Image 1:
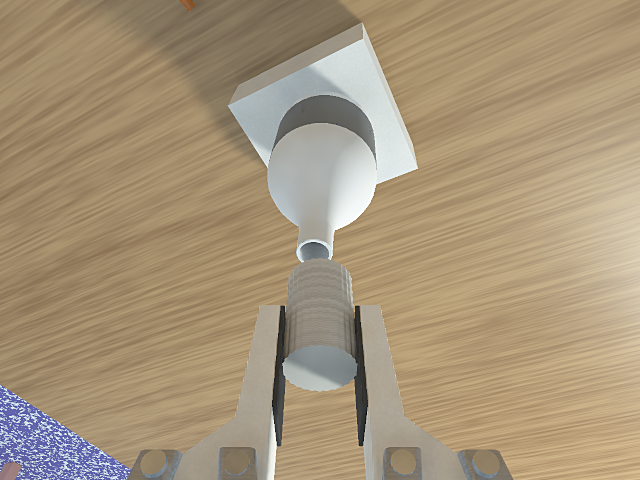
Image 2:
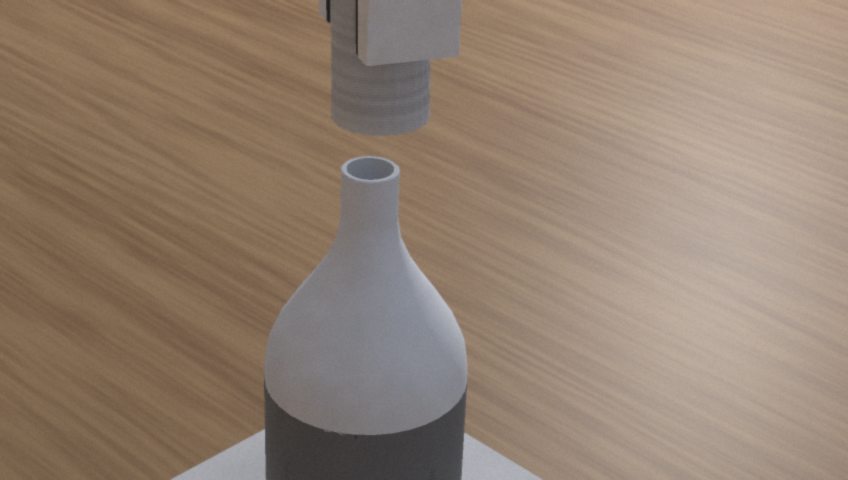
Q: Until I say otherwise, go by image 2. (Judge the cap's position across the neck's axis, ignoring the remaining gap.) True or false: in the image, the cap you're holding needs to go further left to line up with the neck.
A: True
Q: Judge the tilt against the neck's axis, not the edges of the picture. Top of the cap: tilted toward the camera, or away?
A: Away
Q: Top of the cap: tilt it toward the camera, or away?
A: Toward
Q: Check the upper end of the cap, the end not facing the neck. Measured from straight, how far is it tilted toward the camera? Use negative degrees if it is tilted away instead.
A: -3°
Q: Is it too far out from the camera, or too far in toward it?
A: Too far out from the camera, 3.0 mm.
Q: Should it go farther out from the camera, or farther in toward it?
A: Farther in toward the camera, 3.0 mm.
